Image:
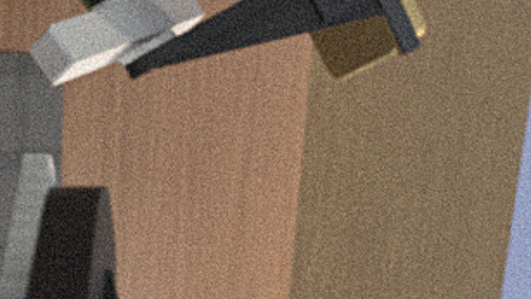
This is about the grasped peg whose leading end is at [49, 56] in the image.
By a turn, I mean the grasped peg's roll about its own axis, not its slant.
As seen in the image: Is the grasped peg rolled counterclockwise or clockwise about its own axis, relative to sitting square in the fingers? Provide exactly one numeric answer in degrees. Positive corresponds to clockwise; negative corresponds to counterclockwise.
-9
